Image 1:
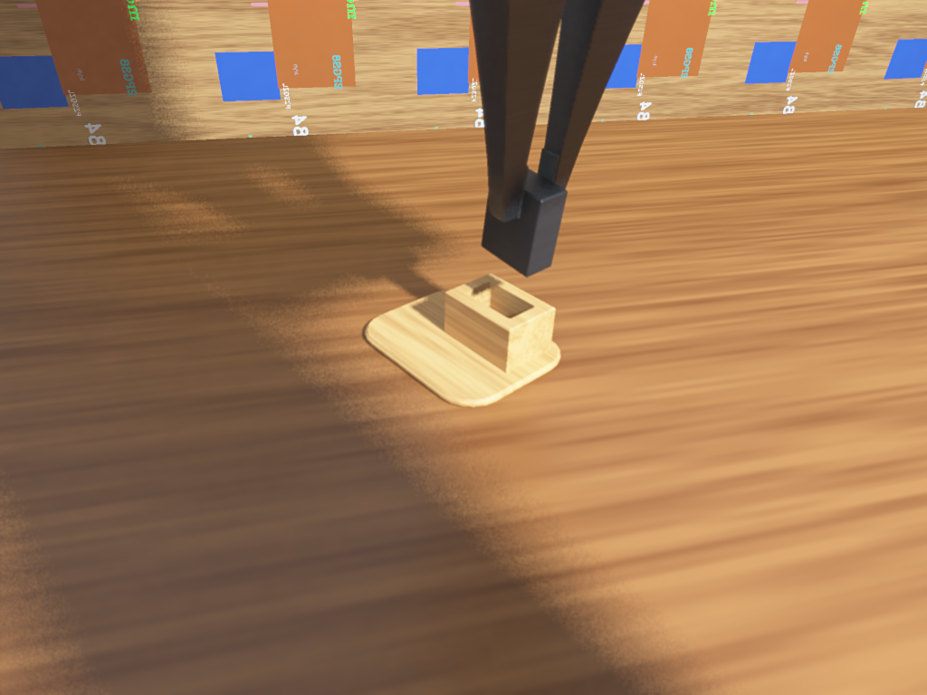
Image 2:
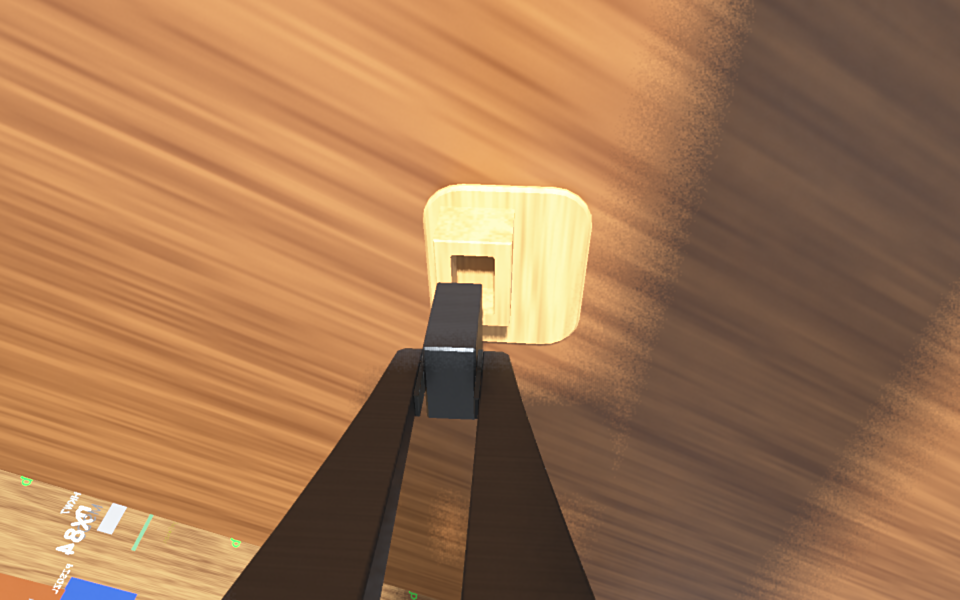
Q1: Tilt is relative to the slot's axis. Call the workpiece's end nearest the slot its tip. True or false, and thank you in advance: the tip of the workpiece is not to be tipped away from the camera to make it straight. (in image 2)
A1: True

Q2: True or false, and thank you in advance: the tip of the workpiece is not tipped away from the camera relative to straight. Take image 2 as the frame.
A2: False

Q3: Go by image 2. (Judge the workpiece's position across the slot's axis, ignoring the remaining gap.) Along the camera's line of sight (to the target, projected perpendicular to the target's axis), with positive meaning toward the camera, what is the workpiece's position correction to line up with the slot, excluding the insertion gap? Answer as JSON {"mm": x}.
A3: {"mm": -3.6}

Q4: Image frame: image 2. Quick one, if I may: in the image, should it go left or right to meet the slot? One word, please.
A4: right

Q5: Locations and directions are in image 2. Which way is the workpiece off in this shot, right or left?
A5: It's off to the left.

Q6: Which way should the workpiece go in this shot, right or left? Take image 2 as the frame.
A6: It should go right.
